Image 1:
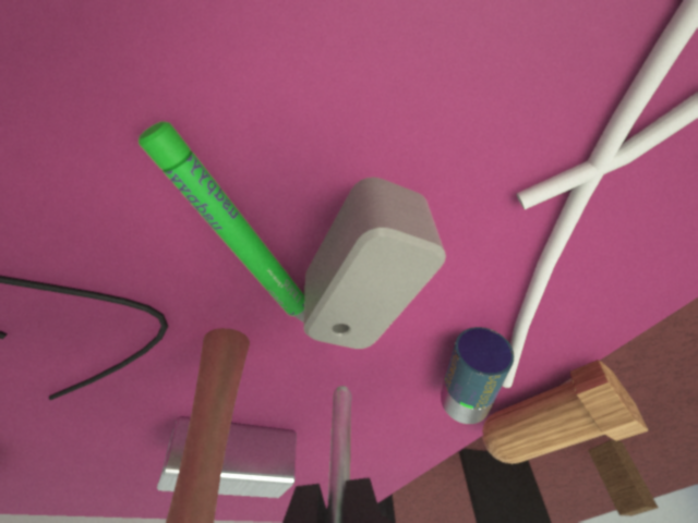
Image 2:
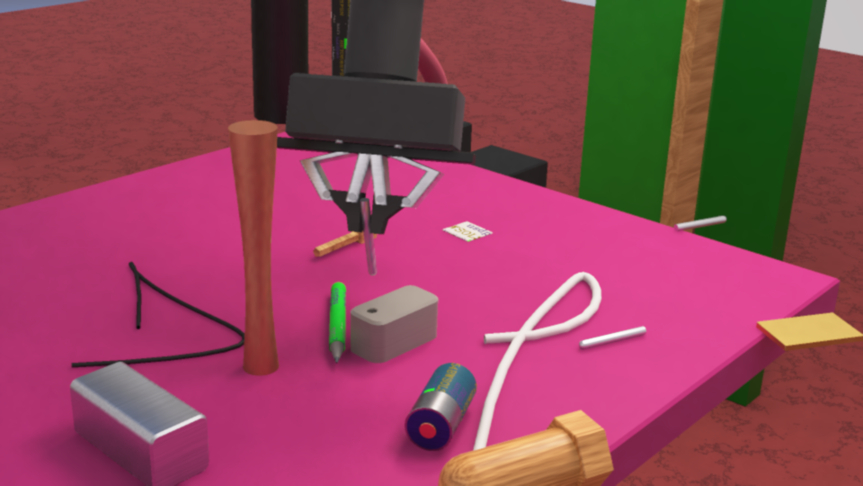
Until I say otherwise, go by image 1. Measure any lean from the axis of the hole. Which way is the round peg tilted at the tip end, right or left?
Right
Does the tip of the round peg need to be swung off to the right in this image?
No.
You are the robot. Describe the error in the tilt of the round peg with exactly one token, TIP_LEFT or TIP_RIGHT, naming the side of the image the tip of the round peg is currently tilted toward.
TIP_RIGHT
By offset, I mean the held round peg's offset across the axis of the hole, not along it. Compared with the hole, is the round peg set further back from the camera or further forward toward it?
Further forward
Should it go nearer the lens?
No
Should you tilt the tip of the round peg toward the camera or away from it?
away
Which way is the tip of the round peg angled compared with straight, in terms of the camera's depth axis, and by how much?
Toward the camera, 5.4°
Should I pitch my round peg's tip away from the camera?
Yes.
